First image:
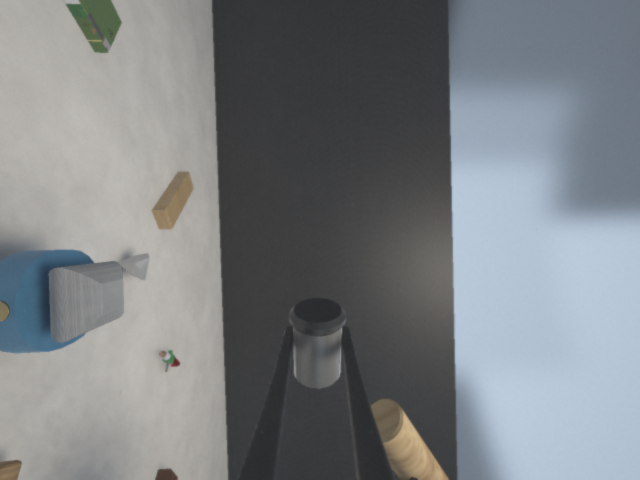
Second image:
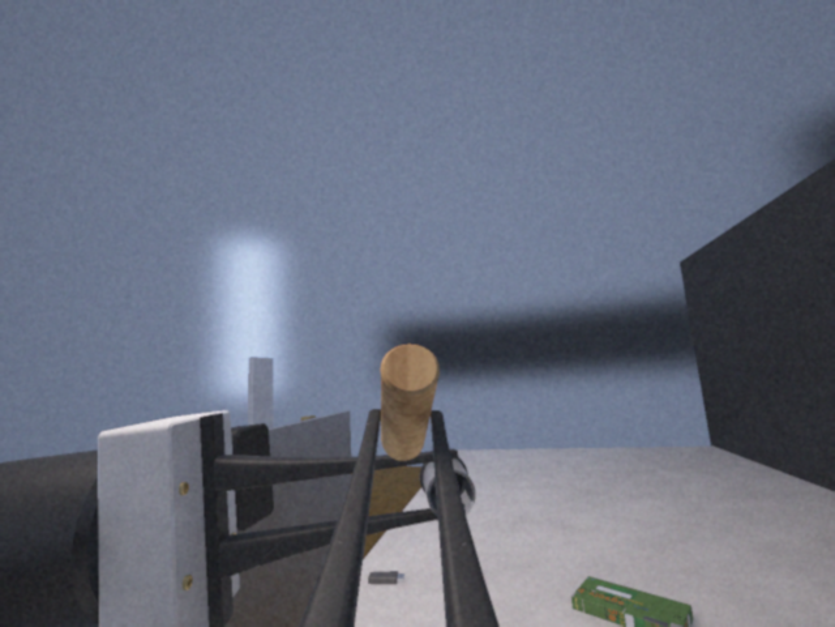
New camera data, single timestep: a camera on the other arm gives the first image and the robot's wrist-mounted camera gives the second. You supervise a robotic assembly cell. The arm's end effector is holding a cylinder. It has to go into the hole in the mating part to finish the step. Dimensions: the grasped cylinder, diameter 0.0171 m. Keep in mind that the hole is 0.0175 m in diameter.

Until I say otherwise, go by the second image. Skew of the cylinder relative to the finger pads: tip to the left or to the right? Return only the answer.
left

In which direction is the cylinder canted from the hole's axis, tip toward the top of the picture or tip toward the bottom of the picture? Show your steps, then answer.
Tip at (402, 439)
50 mm back along its center line: (409, 374)
If it were straight, that would be at (404, 471)
The difference has a component of 93.5 px toward the top of the picture
At about 3.65 px/mm, that's 93.5 / 3.65 = 25.6 mm
Its tail end leans asin(25.6 / 50) = 31° that way, so its tip points toward the bottom of the picture
=> down

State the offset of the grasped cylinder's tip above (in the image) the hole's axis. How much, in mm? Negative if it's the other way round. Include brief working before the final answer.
Tip at (402, 439), hole at (451, 494)
Gap along the axis ≈ 7.3 mm
Pushed straight in, it lands at (402, 436)
Its miss has a component of 58.6 px toward the top of the picture
Scale that way ≈ 2.56 px/mm
Offset = 58.6 / 2.56 = 22.9 mm
=> 22.9
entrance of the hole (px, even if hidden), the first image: (317, 371)
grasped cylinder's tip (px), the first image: (381, 418)
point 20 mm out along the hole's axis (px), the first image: (316, 407)
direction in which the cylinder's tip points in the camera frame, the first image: [-0.50, -0.80, -0.35]
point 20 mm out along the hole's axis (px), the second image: (458, 512)
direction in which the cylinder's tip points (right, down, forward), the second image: [-0.07, 0.63, 0.77]
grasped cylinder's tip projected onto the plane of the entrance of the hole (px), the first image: (382, 403)
